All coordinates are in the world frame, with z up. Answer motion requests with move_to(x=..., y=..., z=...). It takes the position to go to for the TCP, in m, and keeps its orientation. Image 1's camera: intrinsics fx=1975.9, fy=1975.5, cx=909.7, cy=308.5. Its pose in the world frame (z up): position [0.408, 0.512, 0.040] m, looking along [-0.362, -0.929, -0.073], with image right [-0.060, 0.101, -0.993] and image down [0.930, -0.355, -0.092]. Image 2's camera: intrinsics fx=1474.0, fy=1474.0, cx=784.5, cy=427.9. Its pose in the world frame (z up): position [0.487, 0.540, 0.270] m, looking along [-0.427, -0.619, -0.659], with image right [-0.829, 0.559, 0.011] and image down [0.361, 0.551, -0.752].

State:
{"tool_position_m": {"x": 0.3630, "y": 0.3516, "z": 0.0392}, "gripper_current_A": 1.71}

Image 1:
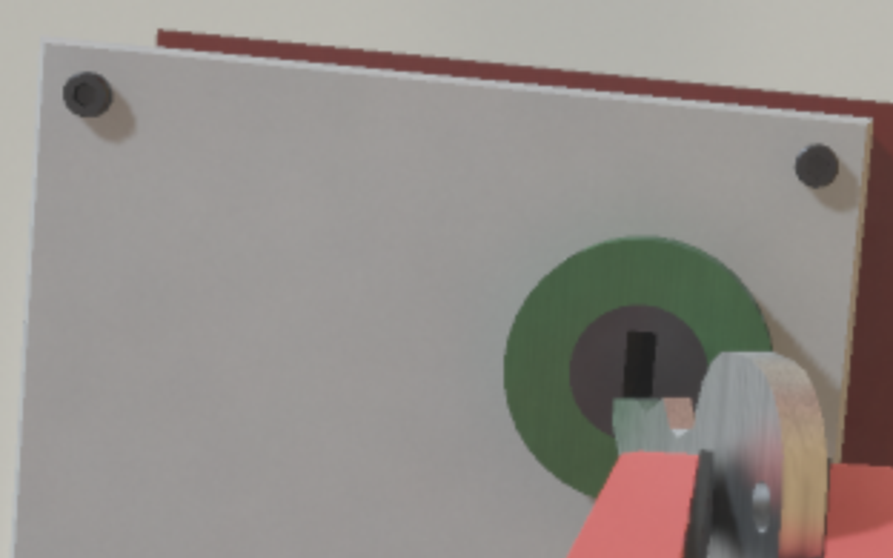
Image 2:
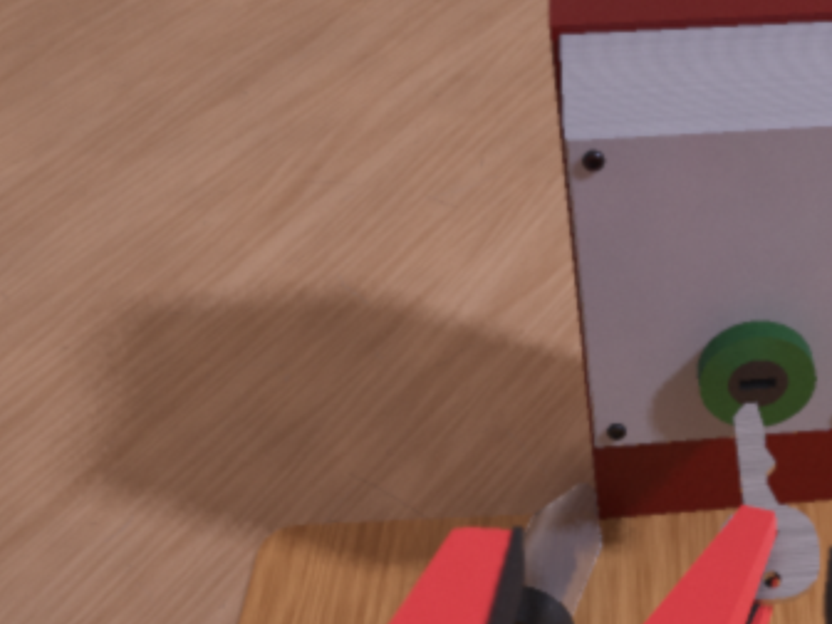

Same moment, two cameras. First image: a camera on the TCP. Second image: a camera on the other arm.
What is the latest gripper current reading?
1.71 A
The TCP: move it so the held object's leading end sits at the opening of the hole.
move_to(x=0.3569, y=0.3454, z=0.0388)
